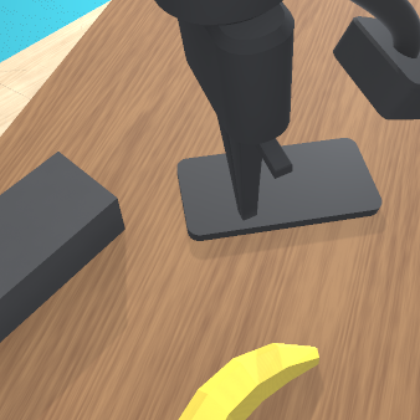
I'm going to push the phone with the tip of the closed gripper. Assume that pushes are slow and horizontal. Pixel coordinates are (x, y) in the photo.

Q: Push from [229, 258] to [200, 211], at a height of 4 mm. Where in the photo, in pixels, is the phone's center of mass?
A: [276, 186]

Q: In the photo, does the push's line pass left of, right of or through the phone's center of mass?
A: Left of it

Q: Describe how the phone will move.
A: It slides, and turns clockwise by about 15° (seen from above).
